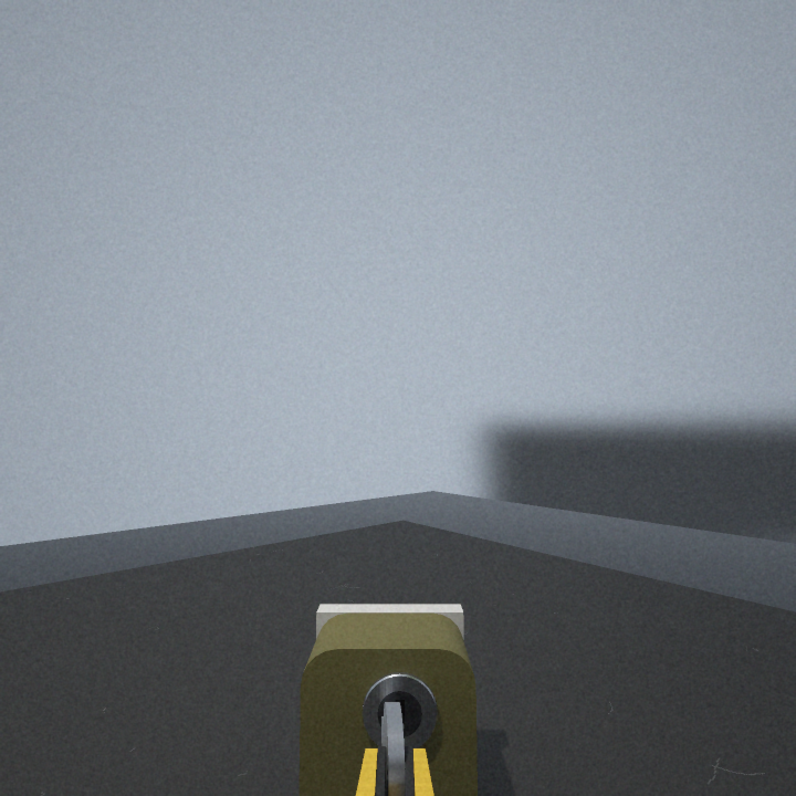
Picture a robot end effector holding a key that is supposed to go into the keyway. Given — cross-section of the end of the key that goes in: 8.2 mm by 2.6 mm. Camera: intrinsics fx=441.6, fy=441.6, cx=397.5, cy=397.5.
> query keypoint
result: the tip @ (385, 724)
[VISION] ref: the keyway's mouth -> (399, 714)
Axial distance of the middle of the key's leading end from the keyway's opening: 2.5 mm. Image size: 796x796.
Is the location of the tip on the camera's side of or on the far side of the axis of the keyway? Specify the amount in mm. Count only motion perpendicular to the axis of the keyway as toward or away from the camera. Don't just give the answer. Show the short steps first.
Tip at (385, 724), keyway at (399, 714)
Gap along the axis ≈ 2.5 mm
Pushed straight in, it lands at (385, 718)
Its miss has a component of 4.8 px away from the camera
Scale that way ≈ 3.3 px/mm
Offset = 4.8 / 3.3 = 1.5 mm
Answer: 1.5 mm to the far side
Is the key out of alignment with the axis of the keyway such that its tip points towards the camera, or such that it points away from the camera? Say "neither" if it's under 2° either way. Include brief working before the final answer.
If it were straight, the key would be seen about 32° from end-on
It's seen about 13° from end-on
Its back end leans 32 - 13 = 19° towards the camera, so its tip points away from the camera
Answer: Away
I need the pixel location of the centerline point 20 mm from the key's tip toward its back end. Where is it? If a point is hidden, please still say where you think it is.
(389, 744)
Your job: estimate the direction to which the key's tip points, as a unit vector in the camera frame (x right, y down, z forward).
[-0.08, 0.40, 0.91]
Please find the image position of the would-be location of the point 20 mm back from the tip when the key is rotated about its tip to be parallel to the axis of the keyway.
(383, 773)
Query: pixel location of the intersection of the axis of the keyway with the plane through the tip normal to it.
(399, 719)
